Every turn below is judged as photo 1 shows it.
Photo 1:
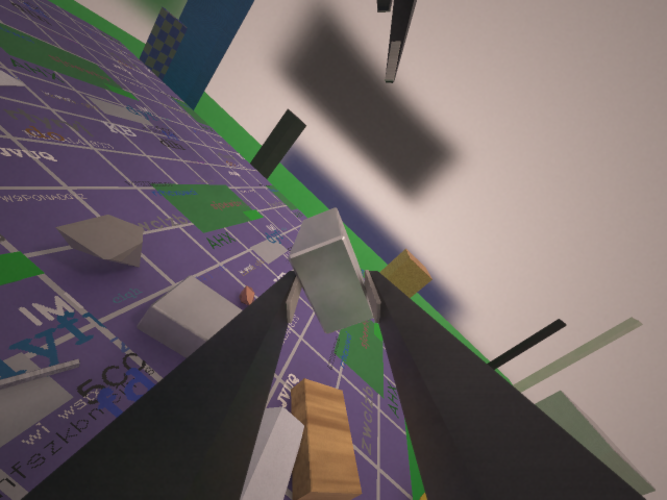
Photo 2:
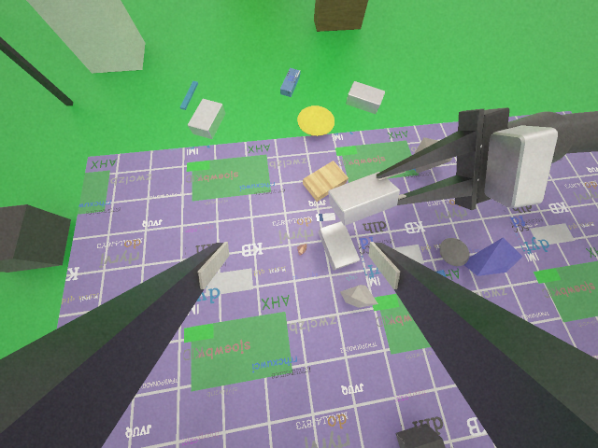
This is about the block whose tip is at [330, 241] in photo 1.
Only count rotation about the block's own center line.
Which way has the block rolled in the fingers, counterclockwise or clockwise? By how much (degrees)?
Counterclockwise, 21°
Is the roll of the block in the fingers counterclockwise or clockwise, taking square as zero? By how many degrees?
Counterclockwise, 21°
